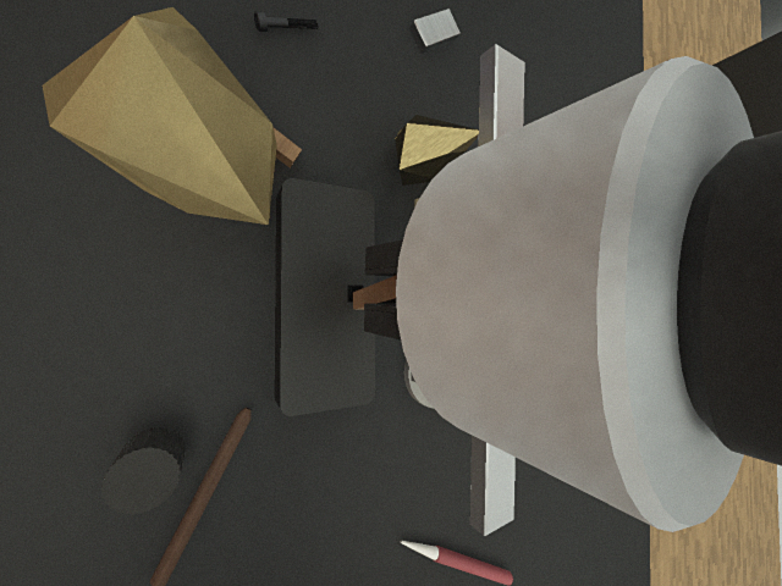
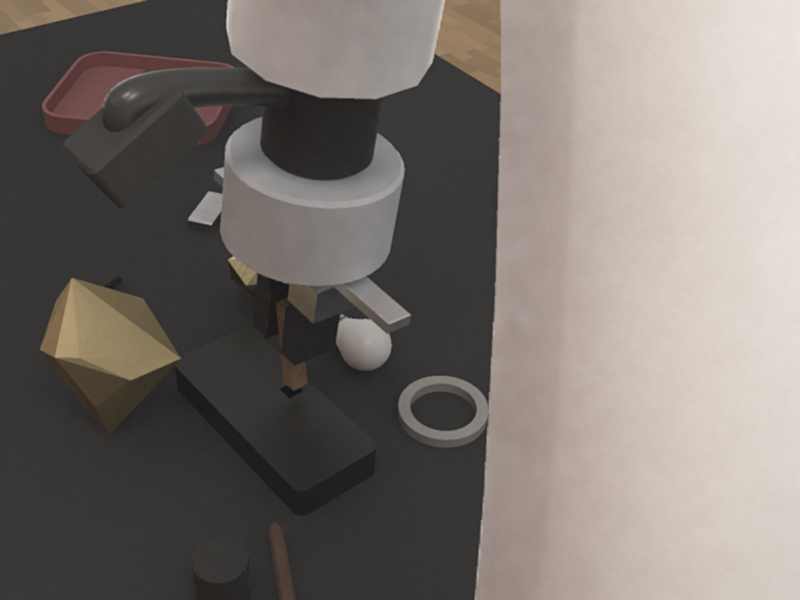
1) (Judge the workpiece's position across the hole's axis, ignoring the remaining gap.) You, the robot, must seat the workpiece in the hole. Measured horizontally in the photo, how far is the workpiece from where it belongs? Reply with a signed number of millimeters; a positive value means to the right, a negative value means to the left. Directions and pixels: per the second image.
+2.0 mm

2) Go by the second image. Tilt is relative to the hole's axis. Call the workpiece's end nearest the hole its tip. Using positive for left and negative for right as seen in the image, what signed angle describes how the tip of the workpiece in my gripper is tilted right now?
-3°

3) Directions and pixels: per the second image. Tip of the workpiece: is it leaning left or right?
Right.

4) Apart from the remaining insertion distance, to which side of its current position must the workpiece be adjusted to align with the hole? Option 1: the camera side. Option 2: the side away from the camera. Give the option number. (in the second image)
2

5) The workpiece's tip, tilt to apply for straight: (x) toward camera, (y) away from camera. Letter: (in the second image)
y

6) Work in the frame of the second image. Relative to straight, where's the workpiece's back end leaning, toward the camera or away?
It's leaning away from the camera.
